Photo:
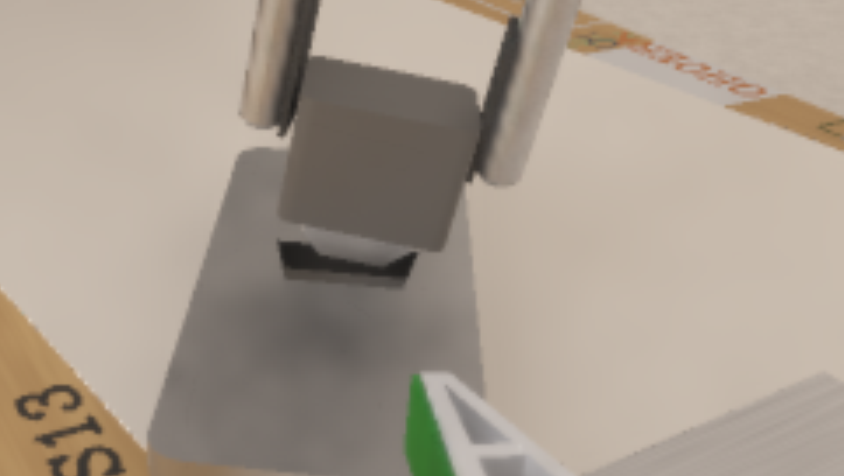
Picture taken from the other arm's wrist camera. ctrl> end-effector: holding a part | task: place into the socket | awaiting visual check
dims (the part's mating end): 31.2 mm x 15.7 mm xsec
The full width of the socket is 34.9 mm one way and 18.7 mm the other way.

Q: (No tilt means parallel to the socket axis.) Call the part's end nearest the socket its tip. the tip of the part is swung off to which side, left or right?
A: left
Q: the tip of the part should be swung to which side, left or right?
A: right
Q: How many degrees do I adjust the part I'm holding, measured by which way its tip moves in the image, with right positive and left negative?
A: 8°
